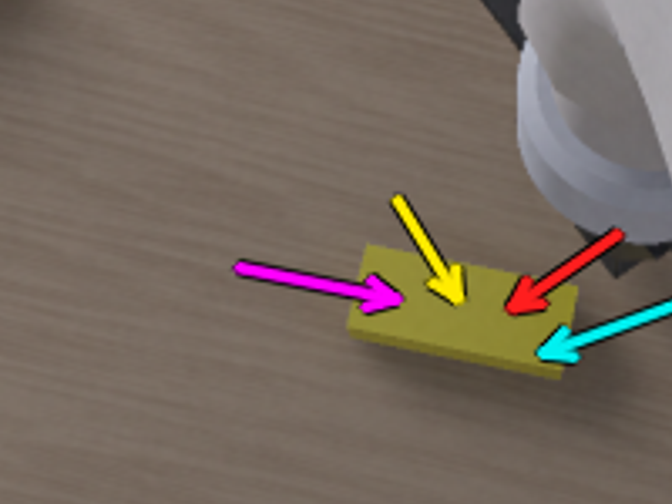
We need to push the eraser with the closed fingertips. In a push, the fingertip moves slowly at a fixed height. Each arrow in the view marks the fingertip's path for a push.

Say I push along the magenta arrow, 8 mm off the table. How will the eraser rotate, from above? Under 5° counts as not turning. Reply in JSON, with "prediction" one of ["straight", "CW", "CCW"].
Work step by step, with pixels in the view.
The push goes from (240, 268) to (395, 299).
In the view, it goes mostly right.
The center of mass is at (463, 312).
The push's line passes through the center of mass.
Pushing right, through the center of mass, slides it with almost no turn.
Answer: {"prediction": "straight"}
